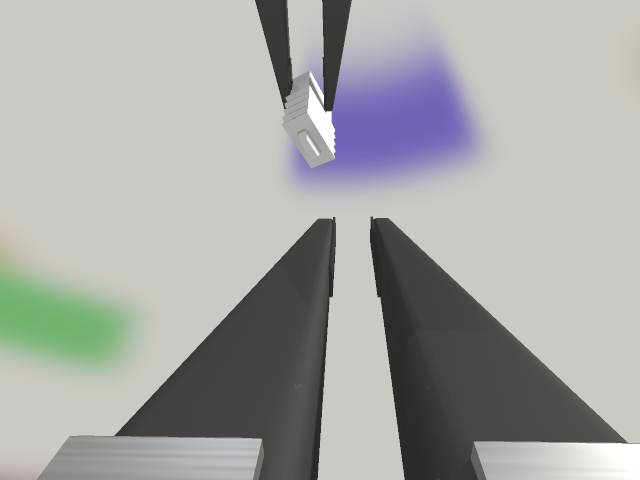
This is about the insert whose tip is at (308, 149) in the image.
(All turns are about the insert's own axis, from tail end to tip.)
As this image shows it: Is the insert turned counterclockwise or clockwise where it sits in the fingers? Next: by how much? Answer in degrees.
Counterclockwise, 25.3°
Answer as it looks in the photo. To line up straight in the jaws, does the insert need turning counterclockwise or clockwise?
Clockwise
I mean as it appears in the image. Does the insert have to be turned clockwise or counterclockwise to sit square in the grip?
Clockwise
